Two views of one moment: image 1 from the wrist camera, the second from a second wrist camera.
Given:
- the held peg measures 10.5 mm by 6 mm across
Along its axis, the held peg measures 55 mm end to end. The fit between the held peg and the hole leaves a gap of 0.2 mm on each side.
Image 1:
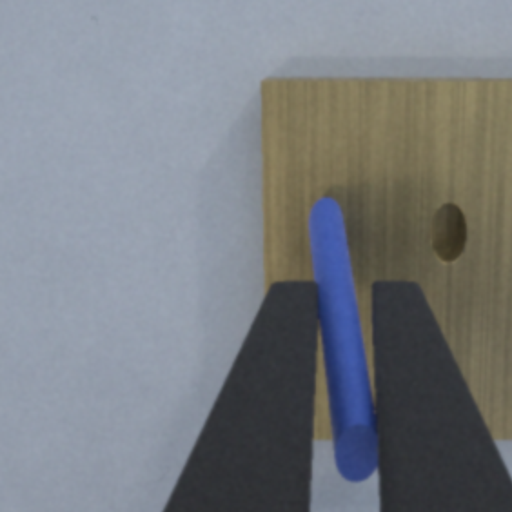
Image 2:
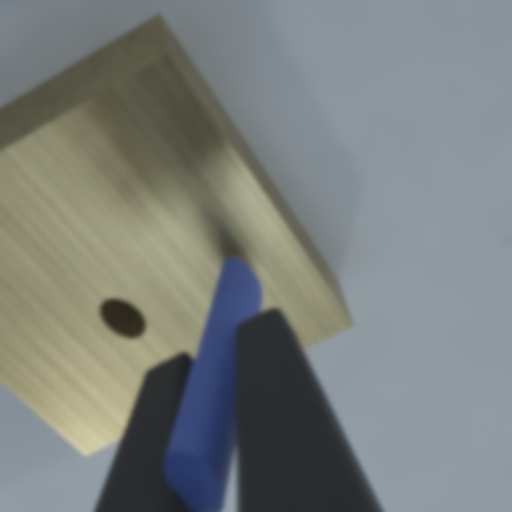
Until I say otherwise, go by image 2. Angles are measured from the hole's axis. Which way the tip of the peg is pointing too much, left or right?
It points too much to the right.

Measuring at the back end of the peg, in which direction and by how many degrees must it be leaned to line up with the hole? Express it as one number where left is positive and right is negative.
-13°

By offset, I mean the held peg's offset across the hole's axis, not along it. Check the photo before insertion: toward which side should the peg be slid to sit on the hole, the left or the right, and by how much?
The left, 21.2 mm

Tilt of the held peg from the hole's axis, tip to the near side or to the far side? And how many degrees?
far side, 17°

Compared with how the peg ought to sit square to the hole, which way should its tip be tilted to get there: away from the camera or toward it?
Toward it

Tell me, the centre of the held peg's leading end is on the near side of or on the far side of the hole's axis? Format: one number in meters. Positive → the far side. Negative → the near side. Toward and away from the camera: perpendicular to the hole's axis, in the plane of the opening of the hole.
-0.0066

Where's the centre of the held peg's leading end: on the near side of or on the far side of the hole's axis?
near side
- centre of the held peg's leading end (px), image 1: [325, 223]
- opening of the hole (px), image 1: [449, 233]
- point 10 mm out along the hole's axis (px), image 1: [455, 246]
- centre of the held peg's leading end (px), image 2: [242, 284]
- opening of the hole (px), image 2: [123, 319]
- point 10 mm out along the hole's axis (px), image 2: [127, 359]
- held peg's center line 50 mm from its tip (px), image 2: [200, 460]
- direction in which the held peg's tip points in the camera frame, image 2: [0.12, -0.44, 0.89]
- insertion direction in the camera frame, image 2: [-0.14, -0.66, 0.74]
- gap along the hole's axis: 0.0032 m
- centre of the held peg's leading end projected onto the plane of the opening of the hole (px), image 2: [239, 271]
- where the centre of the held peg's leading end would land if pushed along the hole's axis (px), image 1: [326, 219]

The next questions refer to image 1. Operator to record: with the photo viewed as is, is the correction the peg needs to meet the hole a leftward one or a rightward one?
Rightward

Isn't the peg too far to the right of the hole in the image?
No

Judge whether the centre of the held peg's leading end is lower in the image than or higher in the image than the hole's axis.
higher

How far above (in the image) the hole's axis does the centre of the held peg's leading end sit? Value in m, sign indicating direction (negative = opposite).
0.0026
